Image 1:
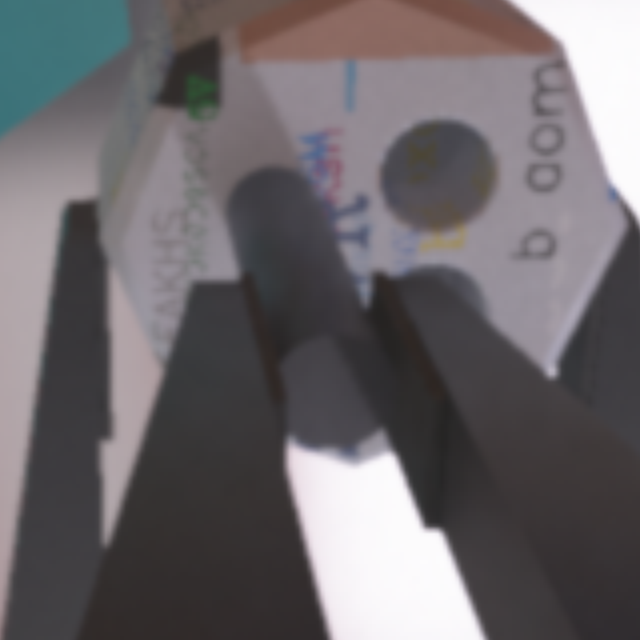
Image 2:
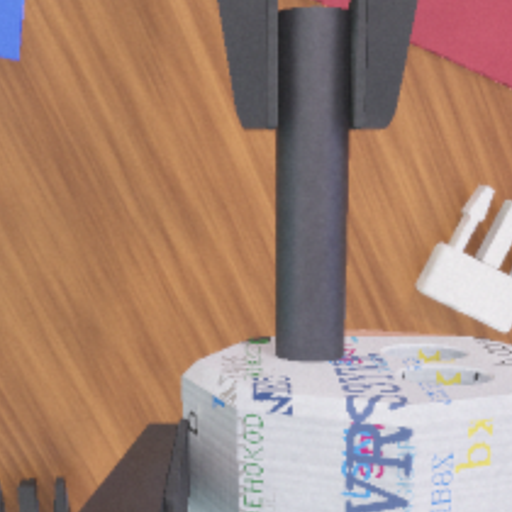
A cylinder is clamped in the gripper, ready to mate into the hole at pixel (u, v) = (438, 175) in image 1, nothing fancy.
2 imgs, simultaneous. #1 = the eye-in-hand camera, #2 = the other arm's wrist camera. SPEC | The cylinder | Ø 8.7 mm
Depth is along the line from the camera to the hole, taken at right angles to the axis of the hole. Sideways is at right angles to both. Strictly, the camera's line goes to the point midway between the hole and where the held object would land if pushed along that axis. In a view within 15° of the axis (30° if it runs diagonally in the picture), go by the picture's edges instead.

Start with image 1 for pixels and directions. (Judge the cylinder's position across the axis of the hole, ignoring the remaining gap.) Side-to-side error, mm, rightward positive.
-15 mm

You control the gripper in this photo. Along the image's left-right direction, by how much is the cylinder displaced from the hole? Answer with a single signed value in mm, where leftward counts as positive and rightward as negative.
+15 mm

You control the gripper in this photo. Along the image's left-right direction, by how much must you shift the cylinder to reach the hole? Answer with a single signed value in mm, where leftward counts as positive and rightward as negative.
-15 mm
